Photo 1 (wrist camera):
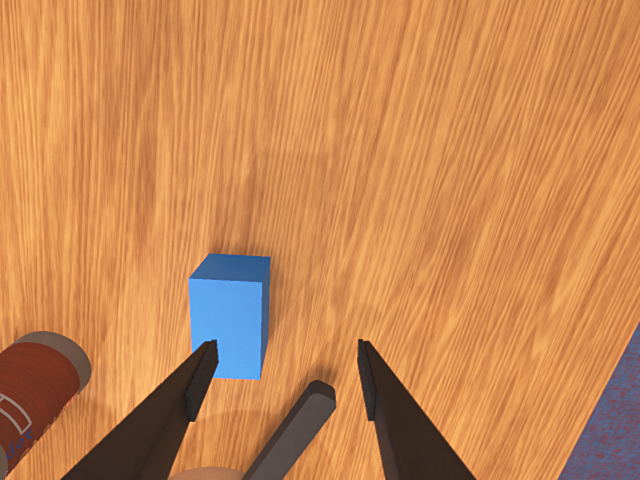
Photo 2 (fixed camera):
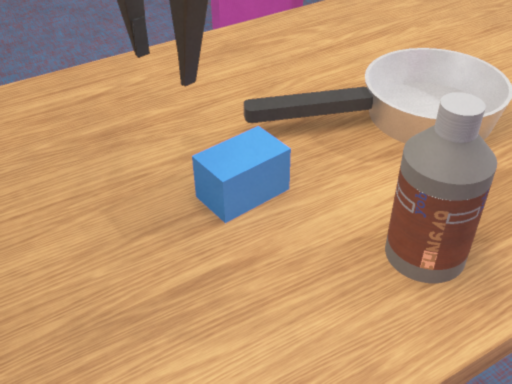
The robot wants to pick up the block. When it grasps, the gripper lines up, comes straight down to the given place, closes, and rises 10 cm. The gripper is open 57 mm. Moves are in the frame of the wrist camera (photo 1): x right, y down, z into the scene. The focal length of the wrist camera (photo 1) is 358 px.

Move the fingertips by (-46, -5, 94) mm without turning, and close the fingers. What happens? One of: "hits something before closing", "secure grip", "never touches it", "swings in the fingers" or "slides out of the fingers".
secure grip

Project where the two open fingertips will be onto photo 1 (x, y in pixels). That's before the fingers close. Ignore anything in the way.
(189, 300) and (274, 300)

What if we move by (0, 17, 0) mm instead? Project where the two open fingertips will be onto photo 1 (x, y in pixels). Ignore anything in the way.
(218, 391) and (357, 390)

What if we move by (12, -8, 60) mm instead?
(268, 304) and (366, 304)

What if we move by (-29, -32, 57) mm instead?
(195, 263) and (295, 264)

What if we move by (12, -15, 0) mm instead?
(246, 313) and (385, 313)

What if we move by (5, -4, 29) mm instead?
(244, 325) and (361, 325)

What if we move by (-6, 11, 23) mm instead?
(220, 358) and (340, 358)

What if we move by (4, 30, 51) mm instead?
(251, 376) and (354, 375)
